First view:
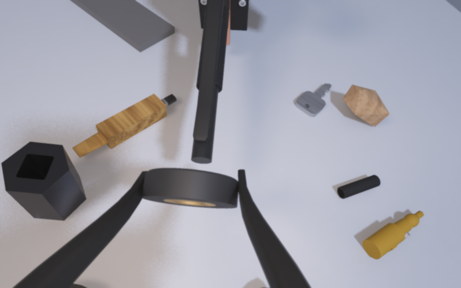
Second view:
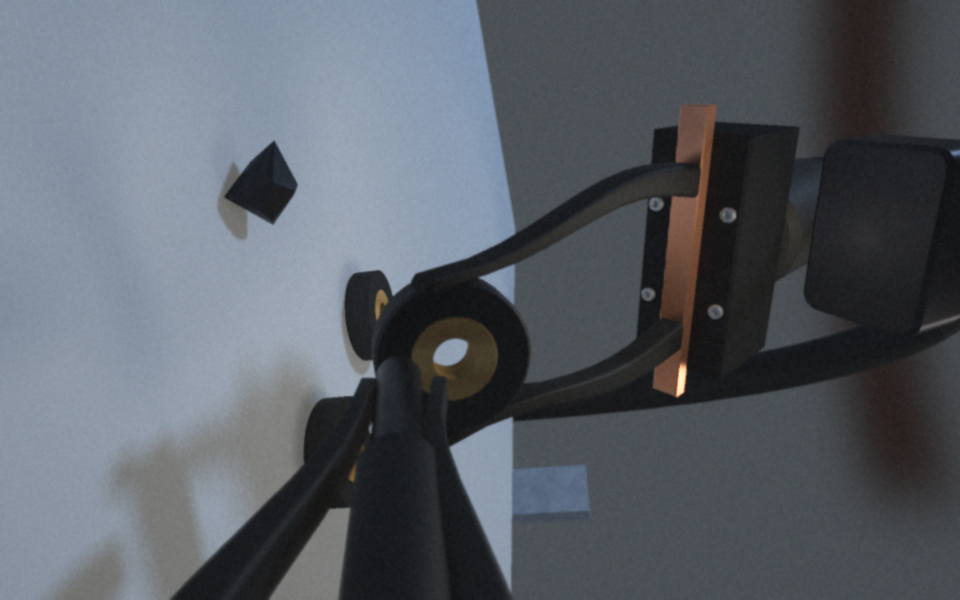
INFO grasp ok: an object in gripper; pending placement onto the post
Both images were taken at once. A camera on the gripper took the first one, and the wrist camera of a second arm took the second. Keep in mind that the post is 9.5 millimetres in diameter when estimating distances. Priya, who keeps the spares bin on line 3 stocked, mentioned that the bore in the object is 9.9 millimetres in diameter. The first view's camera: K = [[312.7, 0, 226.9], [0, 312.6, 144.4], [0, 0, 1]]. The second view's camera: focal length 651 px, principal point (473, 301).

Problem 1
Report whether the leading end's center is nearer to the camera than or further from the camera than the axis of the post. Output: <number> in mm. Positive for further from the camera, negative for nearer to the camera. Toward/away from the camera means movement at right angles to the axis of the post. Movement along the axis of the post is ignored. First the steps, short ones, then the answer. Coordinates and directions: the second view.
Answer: The second view: leading end at (454, 359), post at (398, 377)
The first view: leading end at (193, 177), post at (201, 160)
Let g be the gap along the axis, d the offset away from the second view's camera, and s the offset to the right in the second view
s ≈ 12.6 mm
In the second view it looks 4.0 mm out along the axis: 0.37 g - 0.92 d + 0.11 s = 4.0
In the first view it looks 7.0 mm out along the axis: 0.95 g + 0.02 d - 0.31 s = 7.0
Solving: g = 11.4 mm, d = 1.8 mm
Answer: 1.8

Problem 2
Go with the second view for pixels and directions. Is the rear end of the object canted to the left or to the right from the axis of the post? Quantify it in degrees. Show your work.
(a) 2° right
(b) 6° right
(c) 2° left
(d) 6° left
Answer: Leading end at (454, 359)
10 mm back along its center line: (447, 346)
If it were straight, that would be at (451, 345)
The difference has a component of 3.9 px to the left
At about 4.08 px/mm, that's 3.9 / 4.08 = 1.0 mm
Its rear end leans asin(1.0 / 10) = 6° that way, so its leading end points to the right
Answer: d

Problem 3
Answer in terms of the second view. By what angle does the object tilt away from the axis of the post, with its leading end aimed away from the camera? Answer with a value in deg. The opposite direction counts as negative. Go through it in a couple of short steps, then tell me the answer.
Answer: Leading end at (454, 359)
10 mm back along its center line: (447, 346)
If it were straight, that would be at (451, 345)
The difference has a component of 0.5 px further from the camera
At about 3.85 px/mm, that's 0.5 / 3.85 = 0.1 mm
Its rear end leans asin(0.1 / 10) = 1° that way, so its leading end points nearer to the camera
Answer: -1
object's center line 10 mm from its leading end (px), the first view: (190, 202)
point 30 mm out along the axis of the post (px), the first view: (194, 229)
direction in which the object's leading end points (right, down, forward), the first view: [0.09, -0.96, 0.27]
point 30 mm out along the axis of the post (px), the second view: (399, 333)
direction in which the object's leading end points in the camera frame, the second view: [0.20, 0.24, -0.95]
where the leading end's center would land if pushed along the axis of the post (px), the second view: (458, 378)
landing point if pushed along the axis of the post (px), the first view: (196, 150)
